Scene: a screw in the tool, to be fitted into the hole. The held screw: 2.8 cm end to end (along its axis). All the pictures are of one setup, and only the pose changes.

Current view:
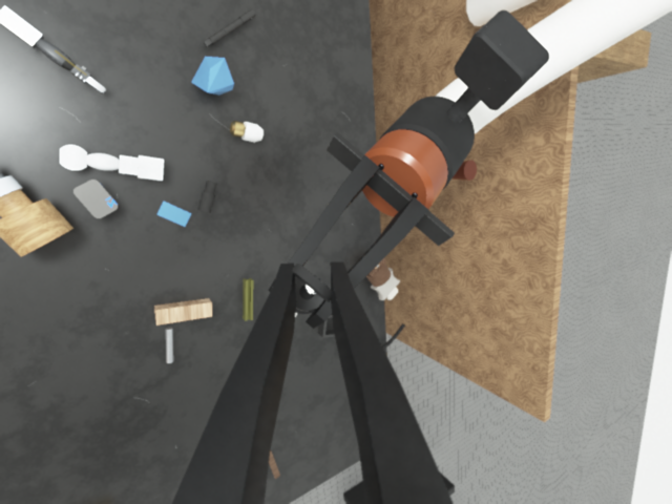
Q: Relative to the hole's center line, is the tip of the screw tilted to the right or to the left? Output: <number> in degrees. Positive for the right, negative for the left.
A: 8.1
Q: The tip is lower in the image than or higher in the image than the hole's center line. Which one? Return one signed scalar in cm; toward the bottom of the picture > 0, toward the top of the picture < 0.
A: -0.23
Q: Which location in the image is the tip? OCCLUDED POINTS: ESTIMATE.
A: (313, 287)
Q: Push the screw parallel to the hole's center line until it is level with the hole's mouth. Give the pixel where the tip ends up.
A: (312, 287)
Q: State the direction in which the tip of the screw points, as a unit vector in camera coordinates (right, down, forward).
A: [-0.05, 0.22, 0.97]
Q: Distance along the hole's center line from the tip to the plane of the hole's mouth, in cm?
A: Hard to tell when looking along the axis: roughly 0.00 to 1.40 cm. A side view would help.

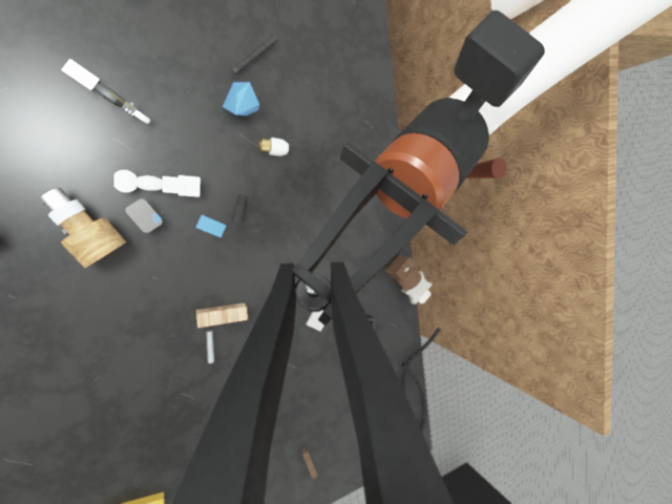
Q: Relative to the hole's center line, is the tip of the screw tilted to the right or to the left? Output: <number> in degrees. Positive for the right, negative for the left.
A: 0.0
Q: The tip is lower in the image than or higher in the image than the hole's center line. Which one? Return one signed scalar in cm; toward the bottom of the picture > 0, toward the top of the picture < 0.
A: 0.01
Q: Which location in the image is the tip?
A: (313, 287)
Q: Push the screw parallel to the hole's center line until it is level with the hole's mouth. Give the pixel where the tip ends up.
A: (313, 290)
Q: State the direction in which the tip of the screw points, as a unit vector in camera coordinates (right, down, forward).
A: [-0.05, 0.22, 0.97]
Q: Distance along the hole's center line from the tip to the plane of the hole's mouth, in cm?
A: Hard to tell when looking along the axis: roughly 0.70 to 2.90 cm. A side view would help.
